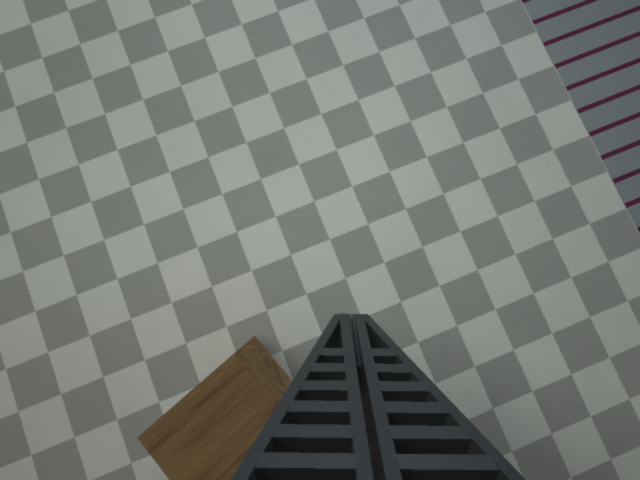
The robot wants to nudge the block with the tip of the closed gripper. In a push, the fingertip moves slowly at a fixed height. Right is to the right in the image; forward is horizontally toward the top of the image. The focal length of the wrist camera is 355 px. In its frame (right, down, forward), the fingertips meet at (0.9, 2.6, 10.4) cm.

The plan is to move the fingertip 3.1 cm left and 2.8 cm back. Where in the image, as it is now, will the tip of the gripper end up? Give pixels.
(242, 428)

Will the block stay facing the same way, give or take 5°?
No
